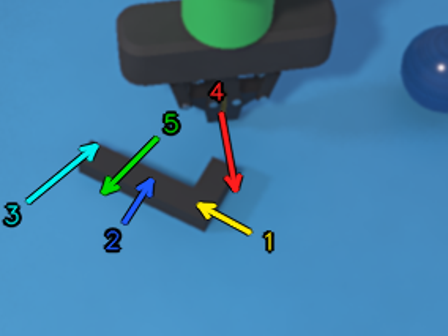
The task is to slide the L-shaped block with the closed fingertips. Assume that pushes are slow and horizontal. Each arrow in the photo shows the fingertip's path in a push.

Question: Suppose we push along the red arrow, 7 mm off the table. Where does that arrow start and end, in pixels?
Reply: From (221, 113) to (235, 189)

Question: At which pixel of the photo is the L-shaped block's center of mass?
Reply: (162, 185)

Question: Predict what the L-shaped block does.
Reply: It slides, and turns clockwise by about 30° (seen from above).
